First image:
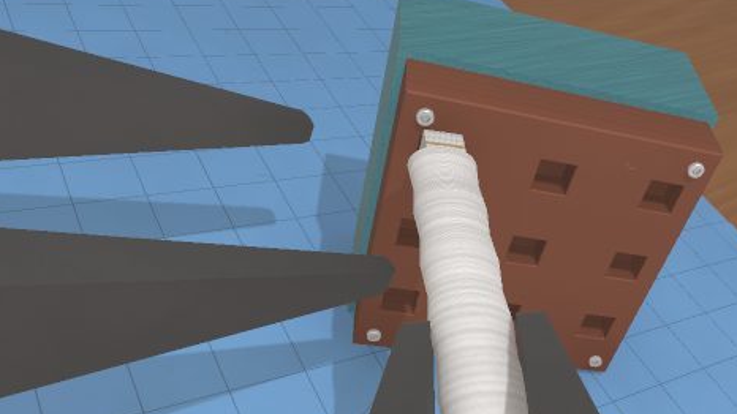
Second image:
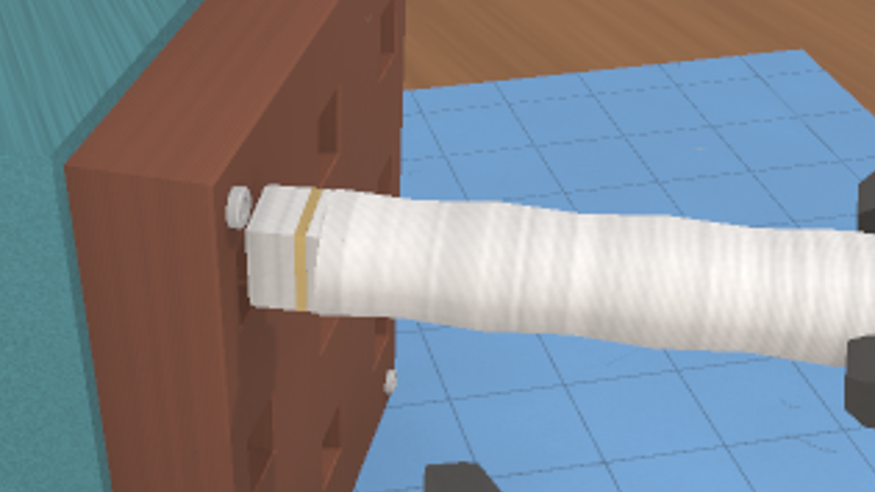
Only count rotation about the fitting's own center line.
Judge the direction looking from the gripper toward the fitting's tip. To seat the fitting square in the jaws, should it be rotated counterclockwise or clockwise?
Counterclockwise

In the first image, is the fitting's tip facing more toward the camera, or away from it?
Away
